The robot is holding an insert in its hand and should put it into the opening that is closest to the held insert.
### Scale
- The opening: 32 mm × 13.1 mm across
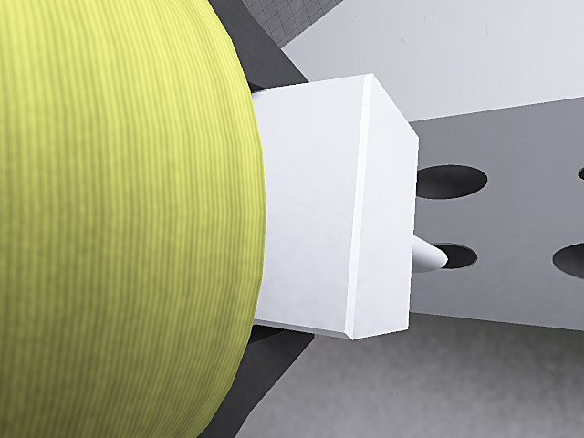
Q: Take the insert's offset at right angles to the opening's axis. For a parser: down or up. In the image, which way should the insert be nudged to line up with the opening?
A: down

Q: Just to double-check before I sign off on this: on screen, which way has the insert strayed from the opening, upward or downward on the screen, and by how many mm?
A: Upward, 1.5 mm

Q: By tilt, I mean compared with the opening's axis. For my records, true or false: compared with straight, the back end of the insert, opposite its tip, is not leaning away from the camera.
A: True

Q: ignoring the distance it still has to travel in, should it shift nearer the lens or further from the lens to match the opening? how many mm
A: further from the lens, 2.7 mm

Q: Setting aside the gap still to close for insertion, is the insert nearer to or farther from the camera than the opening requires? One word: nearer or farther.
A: nearer

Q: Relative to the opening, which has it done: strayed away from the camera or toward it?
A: toward

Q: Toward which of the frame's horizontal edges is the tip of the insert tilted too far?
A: Toward the bottom edge
